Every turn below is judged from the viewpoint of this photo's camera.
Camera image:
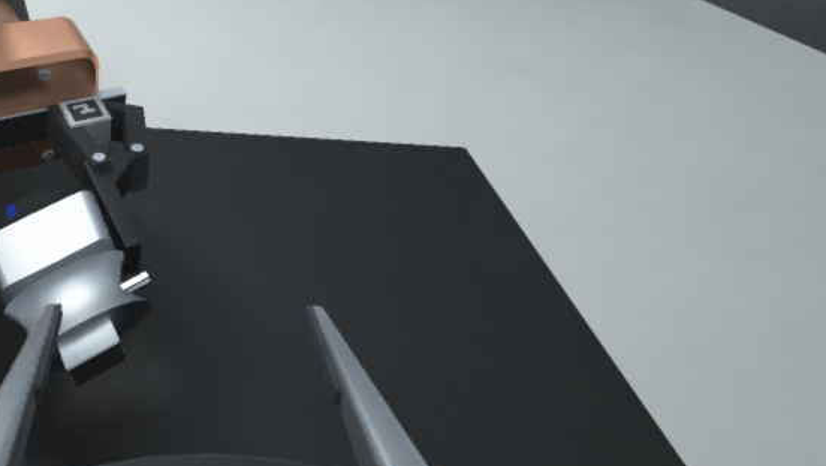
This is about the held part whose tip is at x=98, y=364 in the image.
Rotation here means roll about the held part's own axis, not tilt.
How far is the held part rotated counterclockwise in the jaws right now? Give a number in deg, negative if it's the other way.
15

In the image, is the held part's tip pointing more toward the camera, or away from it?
Toward

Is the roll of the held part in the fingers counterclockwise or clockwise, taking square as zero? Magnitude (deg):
Counterclockwise, 15°
